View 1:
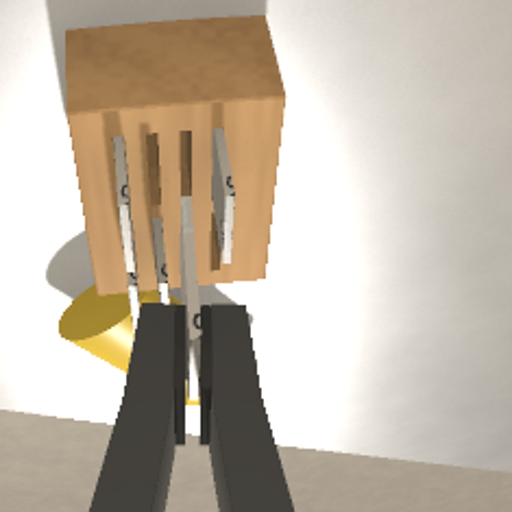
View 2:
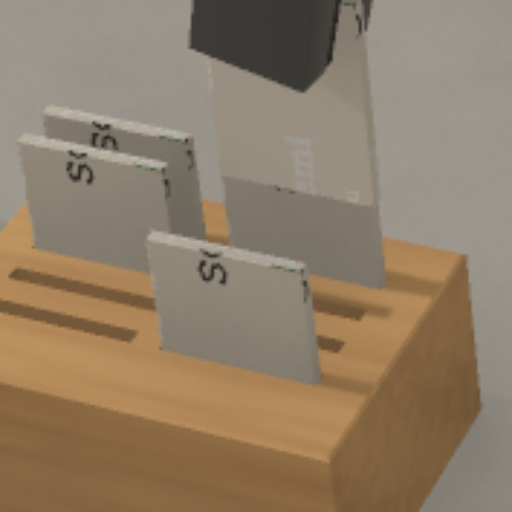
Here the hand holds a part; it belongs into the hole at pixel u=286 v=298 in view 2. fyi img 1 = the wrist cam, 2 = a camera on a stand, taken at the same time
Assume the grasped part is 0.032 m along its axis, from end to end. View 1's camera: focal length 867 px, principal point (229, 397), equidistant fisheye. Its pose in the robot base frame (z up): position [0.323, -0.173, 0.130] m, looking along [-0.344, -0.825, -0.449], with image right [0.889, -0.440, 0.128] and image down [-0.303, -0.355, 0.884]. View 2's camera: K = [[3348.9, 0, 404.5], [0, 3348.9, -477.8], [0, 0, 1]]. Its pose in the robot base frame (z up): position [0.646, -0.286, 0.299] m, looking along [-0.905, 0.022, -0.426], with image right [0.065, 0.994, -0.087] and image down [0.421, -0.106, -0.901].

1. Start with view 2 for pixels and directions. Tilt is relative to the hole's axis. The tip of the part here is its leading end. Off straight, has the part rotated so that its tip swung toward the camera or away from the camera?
Toward the camera
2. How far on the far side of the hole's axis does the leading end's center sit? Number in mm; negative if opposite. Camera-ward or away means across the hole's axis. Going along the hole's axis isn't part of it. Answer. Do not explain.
-8
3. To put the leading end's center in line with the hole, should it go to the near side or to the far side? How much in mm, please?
far side, 8 mm
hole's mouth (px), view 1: (154, 171)
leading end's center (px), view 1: (185, 233)
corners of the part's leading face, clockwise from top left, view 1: (180, 196), (191, 195), (189, 266), (179, 267)
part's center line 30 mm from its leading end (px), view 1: (193, 362)
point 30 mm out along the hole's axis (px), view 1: (165, 278)
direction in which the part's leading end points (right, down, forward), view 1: [-0.08, -0.89, 0.44]
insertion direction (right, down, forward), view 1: [-0.13, -0.88, 0.45]
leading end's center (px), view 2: (299, 188)
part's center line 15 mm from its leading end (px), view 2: (290, 94)
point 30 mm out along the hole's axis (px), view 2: (264, 125)
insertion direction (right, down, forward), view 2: [0.09, 0.90, 0.43]
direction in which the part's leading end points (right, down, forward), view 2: [0.08, 0.92, 0.38]
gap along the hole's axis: 24 mm
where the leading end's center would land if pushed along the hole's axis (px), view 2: (317, 329)
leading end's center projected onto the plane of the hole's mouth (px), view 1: (174, 147)
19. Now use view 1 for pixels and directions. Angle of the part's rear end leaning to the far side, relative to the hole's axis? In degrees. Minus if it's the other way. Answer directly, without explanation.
1
